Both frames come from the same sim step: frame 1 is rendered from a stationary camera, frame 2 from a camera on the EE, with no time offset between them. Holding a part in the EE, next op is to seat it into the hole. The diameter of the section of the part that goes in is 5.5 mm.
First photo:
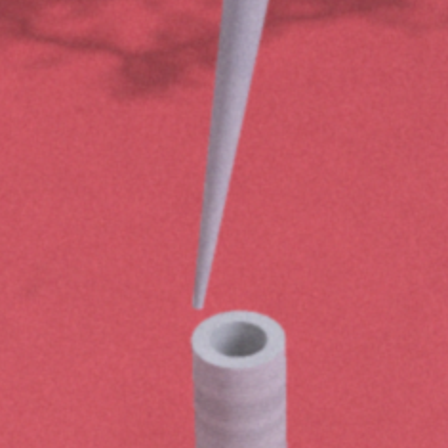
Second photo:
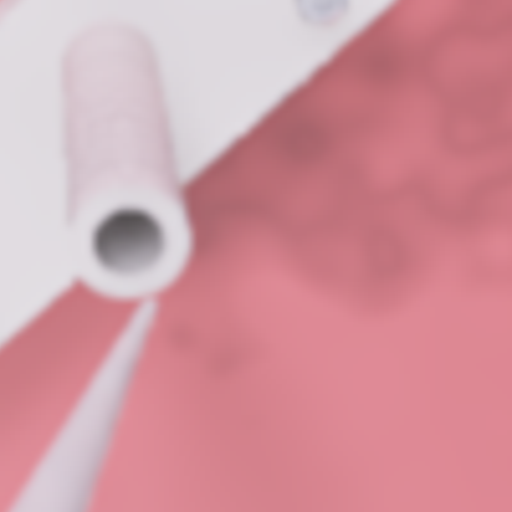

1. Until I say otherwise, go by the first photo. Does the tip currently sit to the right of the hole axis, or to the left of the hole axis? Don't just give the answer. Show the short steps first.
Tip at (197, 306), hole at (238, 339)
Gap along the axis ≈ 3.2 mm
Pushed straight in, it lands at (198, 331)
Its miss has a component of 40.2 px left
Scale that way ≈ 9.52 px/mm
Offset = 40.2 / 9.52 = 4.2 mm
So: Left

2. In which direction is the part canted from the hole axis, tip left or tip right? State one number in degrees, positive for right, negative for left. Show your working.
Tip at (197, 306)
30 mm back along its center line: (238, 41)
If it were straight, that would be at (189, 61)
The difference has a component of 50.5 px right
At about 10.06 px/mm, that's 50.5 / 10.06 = 5.0 mm
Its tail end leans asin(5.0 / 30) = 10° that way, so its tip points left
So: -10

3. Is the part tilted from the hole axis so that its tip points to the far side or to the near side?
Near side

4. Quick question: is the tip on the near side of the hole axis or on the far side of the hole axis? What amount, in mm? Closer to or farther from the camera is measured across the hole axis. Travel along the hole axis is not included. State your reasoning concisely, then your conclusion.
The first photo: tip at (197, 306), hole at (238, 339)
The second photo: tip at (150, 304), hole at (128, 242)
Let g be the gap along the axis, d the offset away from the first photo's camera, and s the offset to the right in the first photo
s ≈ -4.2 mm
In the first photo it looks 3.5 mm out along the axis: 0.79 g + 0.61 d + 0.01 s = 3.5
In the second photo it looks 1.2 mm across the axis (right is positive): -0.81 d - 0.59 s = 1.2
Solving: g = 3.3 mm, d = 1.6 mm
So: 1.6 mm to the far side
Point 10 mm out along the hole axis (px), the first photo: (236, 261)
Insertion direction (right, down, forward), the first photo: [0.01, 0.83, 0.55]
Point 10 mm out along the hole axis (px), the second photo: (134, 291)
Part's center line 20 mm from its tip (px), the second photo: (99, 411)
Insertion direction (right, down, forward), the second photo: [0.04, -0.43, 0.90]
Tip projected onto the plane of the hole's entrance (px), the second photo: (148, 289)

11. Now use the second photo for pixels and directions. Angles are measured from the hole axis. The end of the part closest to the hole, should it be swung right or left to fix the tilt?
It should be swung left.

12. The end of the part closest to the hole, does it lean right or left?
It leans right.
